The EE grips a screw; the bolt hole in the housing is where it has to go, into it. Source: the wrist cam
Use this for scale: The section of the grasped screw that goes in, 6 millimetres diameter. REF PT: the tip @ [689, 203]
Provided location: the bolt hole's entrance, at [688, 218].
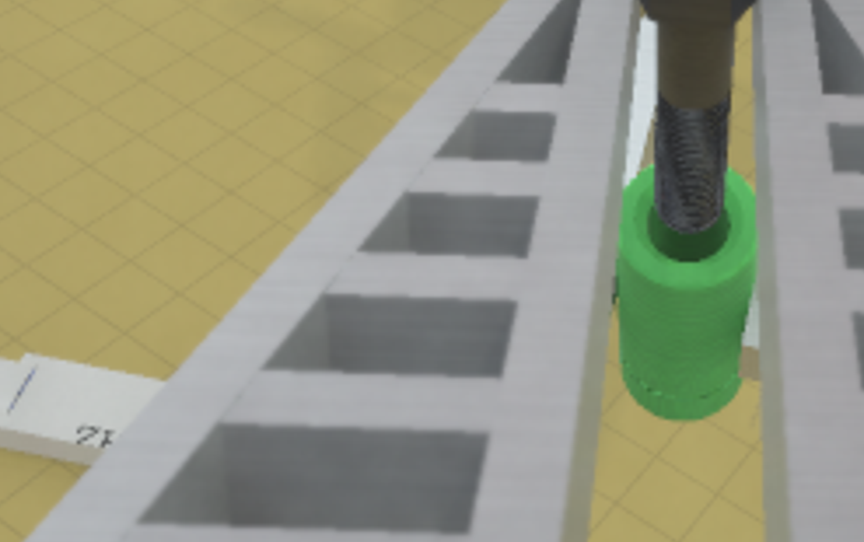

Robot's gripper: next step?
It's lined up and straight, so push it straight in.
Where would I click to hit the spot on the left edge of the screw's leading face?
[655, 202]
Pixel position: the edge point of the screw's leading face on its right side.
[723, 204]
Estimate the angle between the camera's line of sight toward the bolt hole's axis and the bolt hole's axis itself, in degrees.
28°
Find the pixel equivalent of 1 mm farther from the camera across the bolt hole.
10.4
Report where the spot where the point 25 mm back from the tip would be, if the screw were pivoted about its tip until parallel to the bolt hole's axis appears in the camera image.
[695, 39]
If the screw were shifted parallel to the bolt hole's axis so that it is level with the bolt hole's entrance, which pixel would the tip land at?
[688, 218]
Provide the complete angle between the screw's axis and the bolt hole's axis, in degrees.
0°
